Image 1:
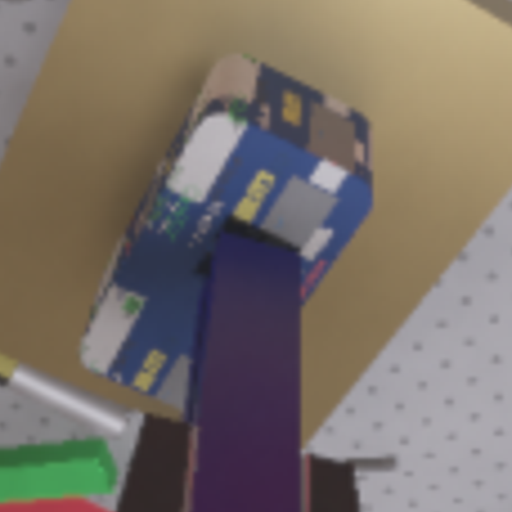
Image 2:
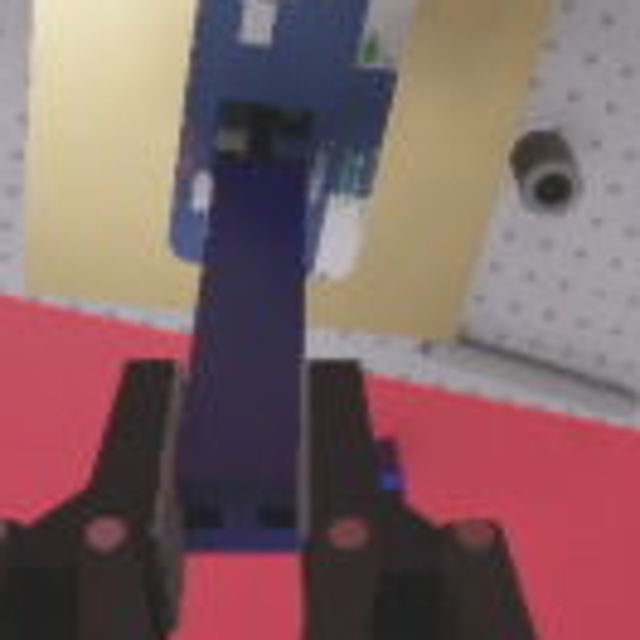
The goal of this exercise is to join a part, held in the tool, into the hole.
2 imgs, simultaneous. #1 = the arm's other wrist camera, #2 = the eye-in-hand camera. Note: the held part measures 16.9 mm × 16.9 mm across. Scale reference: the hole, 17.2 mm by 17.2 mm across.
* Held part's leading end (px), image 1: [248, 275]
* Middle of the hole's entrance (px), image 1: [247, 263]
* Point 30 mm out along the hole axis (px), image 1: [235, 350]
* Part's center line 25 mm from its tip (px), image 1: [243, 349]
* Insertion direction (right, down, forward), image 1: [0.03, -0.68, 0.73]
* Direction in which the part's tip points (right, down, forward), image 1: [-0.01, -0.65, 0.76]
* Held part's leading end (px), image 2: [261, 198]
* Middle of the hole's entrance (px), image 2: [260, 146]
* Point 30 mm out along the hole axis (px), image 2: [257, 226]
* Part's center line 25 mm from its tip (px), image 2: [256, 278]
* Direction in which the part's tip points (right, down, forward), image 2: [-0.01, -0.65, 0.76]
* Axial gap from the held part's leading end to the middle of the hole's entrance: 11.7 mm
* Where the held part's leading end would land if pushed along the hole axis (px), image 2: [262, 168]
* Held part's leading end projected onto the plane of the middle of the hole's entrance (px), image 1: [253, 244]
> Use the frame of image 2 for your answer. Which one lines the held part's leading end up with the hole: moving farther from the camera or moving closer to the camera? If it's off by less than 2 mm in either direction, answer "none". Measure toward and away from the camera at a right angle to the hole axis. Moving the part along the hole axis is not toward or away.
Closer
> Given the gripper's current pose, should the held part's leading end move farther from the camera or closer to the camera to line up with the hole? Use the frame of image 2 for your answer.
Closer
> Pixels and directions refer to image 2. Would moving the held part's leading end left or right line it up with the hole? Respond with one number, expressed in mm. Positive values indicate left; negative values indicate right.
0.6
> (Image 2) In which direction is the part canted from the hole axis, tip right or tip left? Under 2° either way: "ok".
ok
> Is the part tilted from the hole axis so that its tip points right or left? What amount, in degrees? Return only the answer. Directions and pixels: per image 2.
1° right
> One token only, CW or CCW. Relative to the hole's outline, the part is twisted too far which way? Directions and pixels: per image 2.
CCW
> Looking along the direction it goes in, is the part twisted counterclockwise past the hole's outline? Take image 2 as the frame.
Yes.
